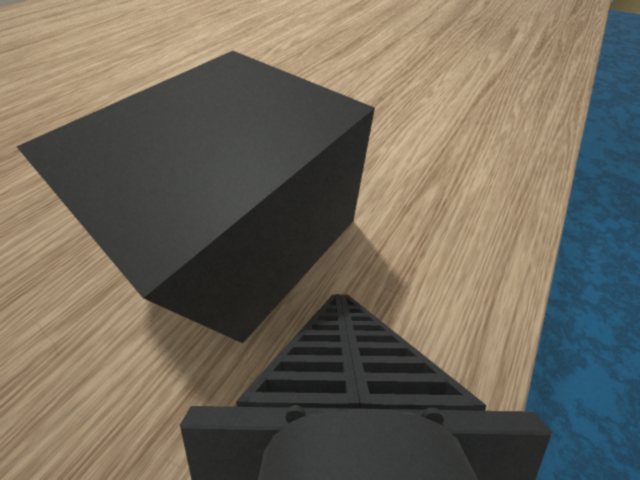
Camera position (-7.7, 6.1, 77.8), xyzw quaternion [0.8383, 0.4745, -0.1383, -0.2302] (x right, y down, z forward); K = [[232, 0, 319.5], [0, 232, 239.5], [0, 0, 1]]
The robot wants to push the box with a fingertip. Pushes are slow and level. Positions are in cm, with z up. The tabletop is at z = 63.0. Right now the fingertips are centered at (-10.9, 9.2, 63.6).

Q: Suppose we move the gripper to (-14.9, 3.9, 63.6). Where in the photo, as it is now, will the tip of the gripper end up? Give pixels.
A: (236, 287)

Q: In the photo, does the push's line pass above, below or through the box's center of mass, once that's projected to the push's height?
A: Below it

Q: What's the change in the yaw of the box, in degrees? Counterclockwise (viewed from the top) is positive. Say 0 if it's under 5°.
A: -22
